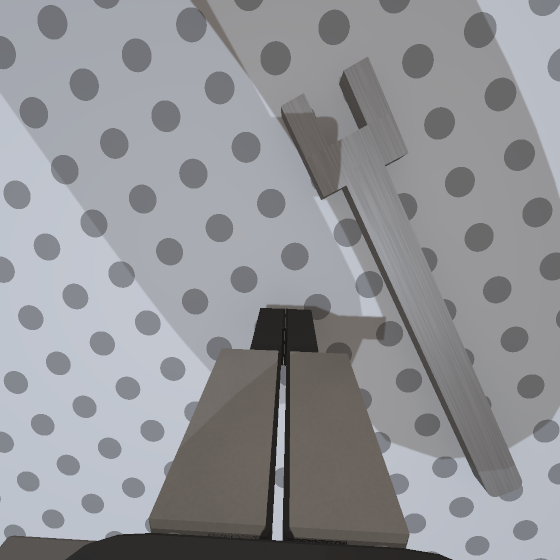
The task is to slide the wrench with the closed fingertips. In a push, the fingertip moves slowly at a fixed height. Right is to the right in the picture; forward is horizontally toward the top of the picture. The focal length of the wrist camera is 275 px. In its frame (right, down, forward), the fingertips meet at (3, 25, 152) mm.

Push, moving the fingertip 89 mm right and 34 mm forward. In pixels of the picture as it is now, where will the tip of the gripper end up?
(456, 265)

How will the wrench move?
It slides, and turns clockwise by about 20° (seen from above).

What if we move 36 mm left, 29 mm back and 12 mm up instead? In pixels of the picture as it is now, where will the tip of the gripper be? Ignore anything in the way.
(216, 385)
